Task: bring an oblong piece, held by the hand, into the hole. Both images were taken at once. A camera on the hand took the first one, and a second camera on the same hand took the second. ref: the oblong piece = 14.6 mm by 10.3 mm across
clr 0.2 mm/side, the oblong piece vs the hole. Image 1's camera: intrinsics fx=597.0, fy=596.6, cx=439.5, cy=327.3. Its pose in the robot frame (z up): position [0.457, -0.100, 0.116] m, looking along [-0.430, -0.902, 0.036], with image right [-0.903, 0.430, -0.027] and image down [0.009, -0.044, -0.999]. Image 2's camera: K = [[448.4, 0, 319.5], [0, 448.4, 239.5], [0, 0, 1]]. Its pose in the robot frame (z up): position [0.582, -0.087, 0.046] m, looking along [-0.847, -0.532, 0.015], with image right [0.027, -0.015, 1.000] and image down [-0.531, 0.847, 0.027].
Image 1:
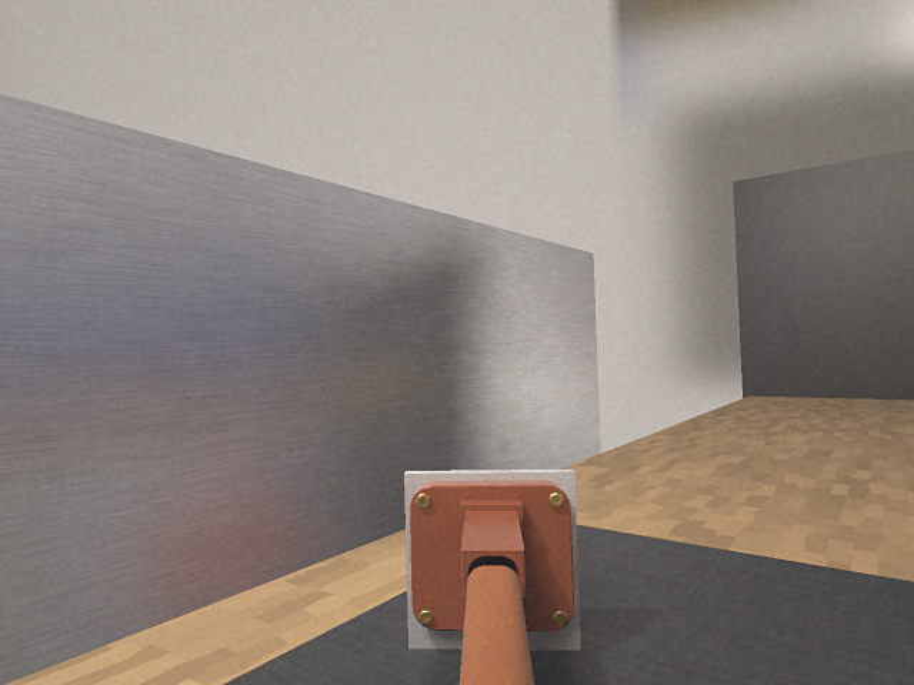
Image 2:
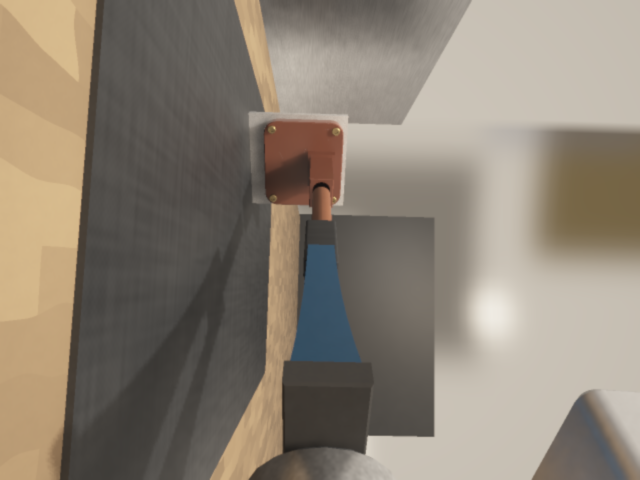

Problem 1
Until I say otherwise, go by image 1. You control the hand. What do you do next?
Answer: It's lined up and straight, so slide it straight in.
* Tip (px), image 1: (493, 584)
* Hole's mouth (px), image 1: (493, 574)
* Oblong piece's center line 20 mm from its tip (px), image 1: (494, 616)
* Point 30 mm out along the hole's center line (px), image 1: (494, 621)
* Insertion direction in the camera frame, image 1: [0.08, 0.03, 1.00]
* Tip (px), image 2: (321, 198)
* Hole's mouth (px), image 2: (321, 193)
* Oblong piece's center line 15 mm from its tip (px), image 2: (321, 209)
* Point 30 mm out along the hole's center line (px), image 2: (321, 214)
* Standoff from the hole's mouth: 7 mm
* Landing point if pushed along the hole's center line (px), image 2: (321, 193)
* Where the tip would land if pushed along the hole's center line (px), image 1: (493, 574)
